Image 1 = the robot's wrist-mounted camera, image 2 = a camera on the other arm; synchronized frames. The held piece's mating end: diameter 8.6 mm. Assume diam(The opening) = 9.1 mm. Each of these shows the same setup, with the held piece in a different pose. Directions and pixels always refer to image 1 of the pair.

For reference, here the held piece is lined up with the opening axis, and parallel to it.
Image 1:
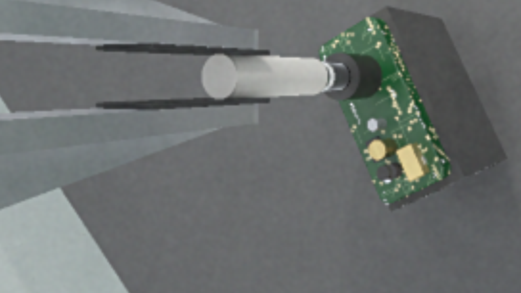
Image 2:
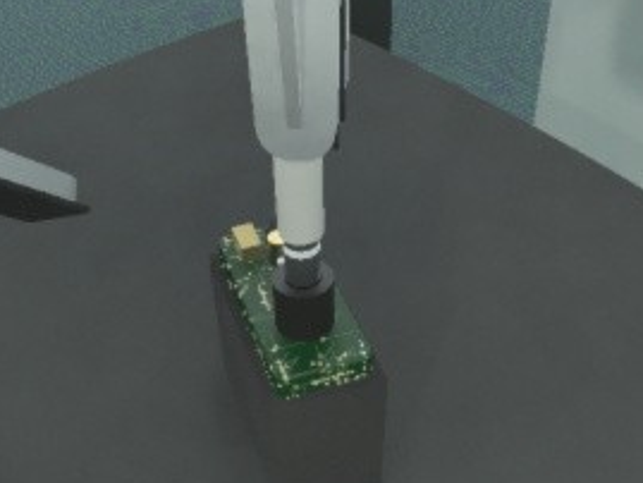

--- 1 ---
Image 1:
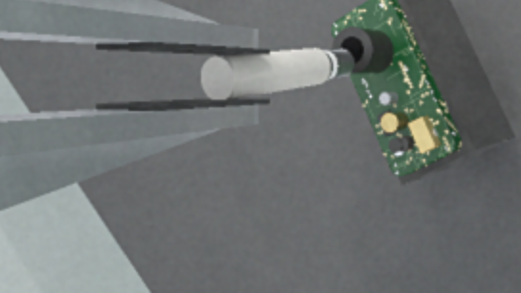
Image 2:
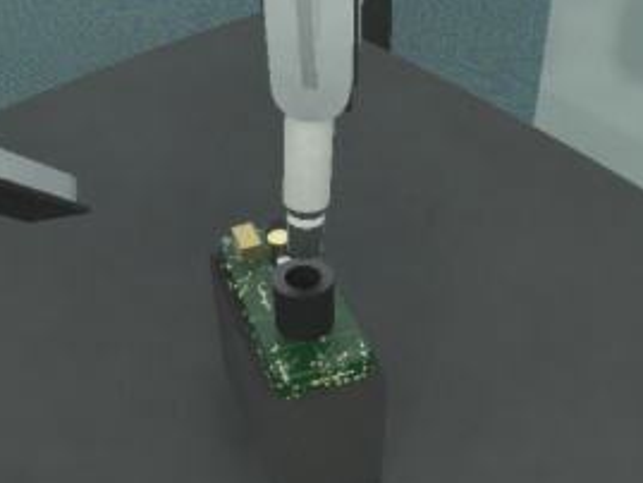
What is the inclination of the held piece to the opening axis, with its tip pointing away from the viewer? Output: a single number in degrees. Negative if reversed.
-2
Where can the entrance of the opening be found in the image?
(351, 50)
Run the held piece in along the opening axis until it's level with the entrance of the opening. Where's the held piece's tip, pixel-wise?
(351, 63)

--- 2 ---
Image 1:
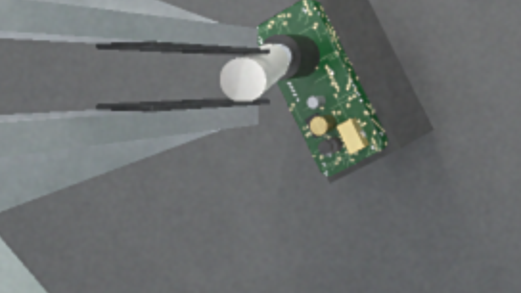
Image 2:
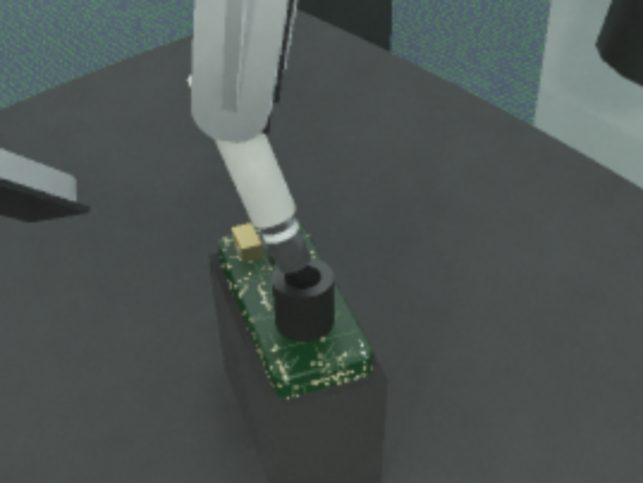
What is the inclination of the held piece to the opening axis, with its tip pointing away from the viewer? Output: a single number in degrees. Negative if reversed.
19
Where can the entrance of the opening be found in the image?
(279, 57)
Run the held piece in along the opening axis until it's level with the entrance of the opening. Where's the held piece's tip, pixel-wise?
(284, 56)

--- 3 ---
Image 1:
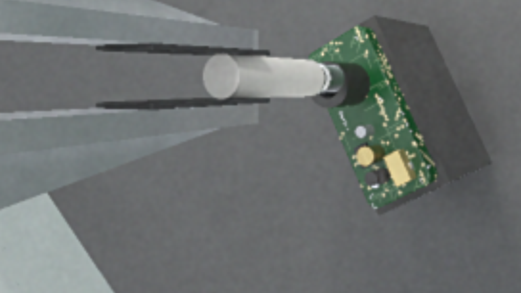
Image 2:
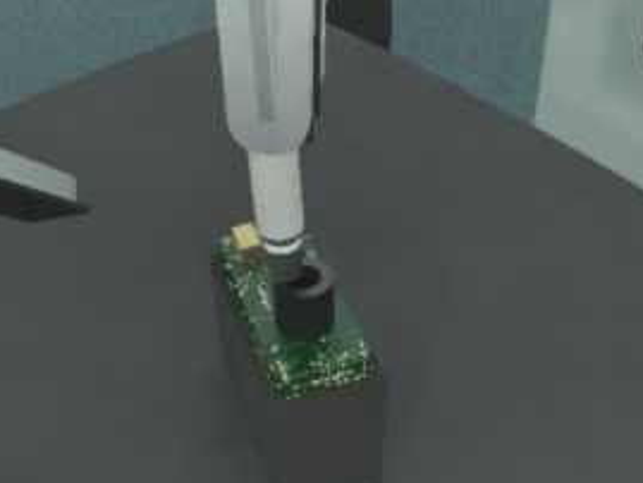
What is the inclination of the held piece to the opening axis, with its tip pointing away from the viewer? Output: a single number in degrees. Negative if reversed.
2
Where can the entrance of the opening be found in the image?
(327, 84)
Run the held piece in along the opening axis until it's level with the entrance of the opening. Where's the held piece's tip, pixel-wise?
(338, 78)
